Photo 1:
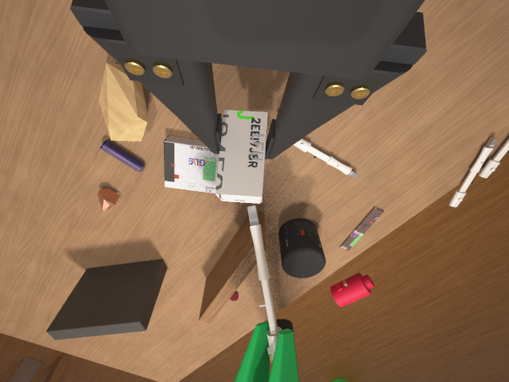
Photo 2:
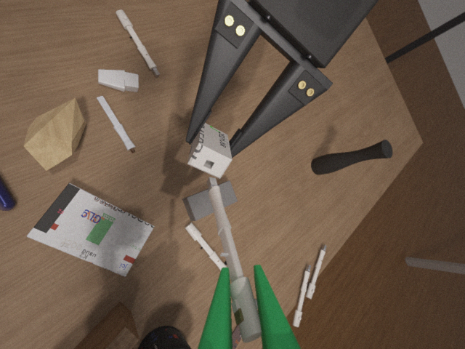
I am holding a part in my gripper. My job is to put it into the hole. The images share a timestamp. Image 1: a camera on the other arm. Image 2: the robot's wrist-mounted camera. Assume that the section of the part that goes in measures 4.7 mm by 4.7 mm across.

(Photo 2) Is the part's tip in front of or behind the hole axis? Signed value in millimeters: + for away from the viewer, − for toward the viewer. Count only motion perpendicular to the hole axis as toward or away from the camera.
10.9

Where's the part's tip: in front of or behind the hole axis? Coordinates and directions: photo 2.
Behind

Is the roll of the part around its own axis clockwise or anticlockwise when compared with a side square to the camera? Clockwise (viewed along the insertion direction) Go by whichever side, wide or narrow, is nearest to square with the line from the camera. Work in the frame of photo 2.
Clockwise

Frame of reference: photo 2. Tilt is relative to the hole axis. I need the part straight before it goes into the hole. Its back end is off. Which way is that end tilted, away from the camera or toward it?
Away from the camera.

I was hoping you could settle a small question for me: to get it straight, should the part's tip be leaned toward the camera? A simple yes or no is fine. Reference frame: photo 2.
No

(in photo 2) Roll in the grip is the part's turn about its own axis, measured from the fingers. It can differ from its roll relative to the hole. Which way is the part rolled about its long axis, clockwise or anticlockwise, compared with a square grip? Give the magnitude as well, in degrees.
Unclear from this view: probably between 55.0° clockwise and 19.0° clockwise. I'd look again from closer, or from another side.

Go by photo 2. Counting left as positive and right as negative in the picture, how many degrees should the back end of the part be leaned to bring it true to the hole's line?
10.2°

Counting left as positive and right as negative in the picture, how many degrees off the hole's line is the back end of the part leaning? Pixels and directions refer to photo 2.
-10.2°

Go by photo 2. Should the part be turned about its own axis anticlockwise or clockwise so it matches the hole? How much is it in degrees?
Hard to tell from this view: somewhere between 17.0° clockwise and 19.0° anticlockwise. A closer look or another angle would help.
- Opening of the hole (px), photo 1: [239, 200]
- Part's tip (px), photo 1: [251, 206]
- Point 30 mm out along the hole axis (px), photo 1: [235, 257]
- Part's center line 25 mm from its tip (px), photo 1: [259, 249]
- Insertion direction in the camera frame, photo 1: [0.07, -0.98, 0.19]
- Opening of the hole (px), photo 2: [208, 164]
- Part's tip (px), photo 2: [210, 180]
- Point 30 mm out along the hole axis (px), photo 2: [208, 190]
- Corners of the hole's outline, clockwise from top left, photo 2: [207, 159], [214, 163], [210, 169], [203, 166]
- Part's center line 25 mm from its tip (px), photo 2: [218, 208]
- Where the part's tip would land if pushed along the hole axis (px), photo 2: [210, 179]
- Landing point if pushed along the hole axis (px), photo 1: [251, 204]
